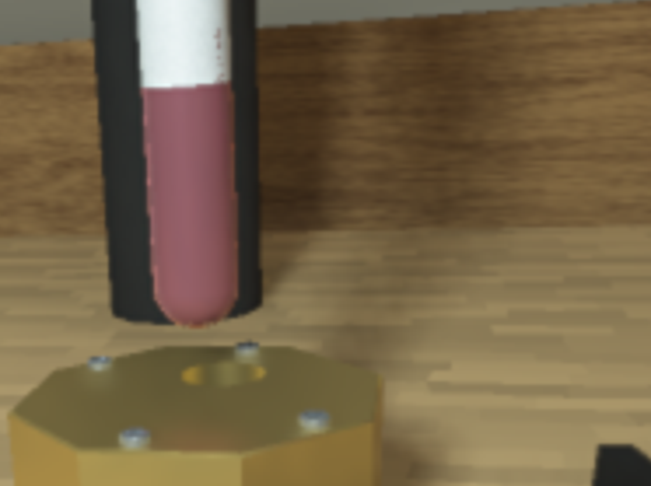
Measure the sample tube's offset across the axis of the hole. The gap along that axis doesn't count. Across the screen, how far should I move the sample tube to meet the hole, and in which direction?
4.9 mm to the right
